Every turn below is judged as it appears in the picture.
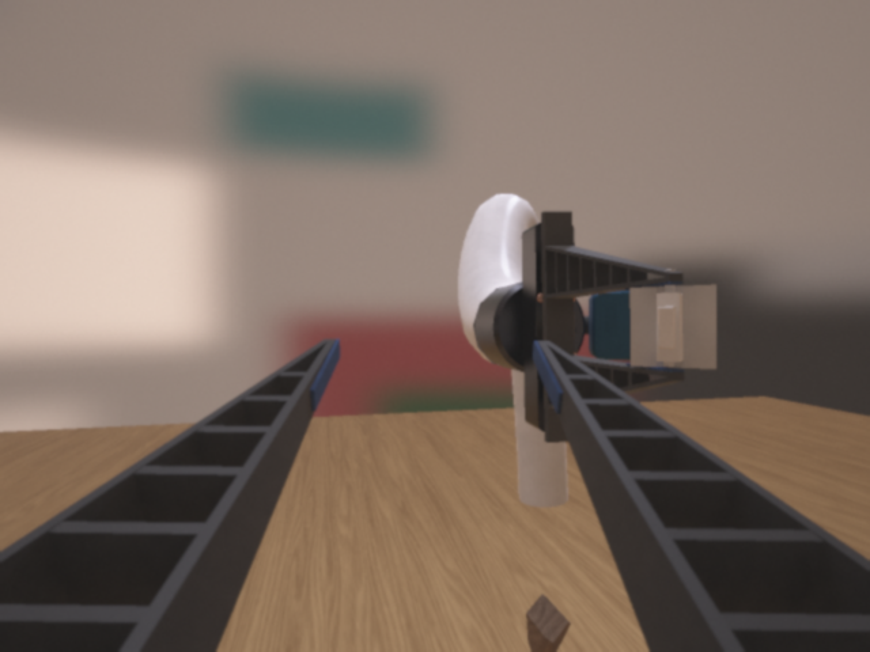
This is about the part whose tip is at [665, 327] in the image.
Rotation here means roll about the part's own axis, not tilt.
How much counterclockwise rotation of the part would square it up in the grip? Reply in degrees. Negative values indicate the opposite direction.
0.6
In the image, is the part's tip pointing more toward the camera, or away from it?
Toward
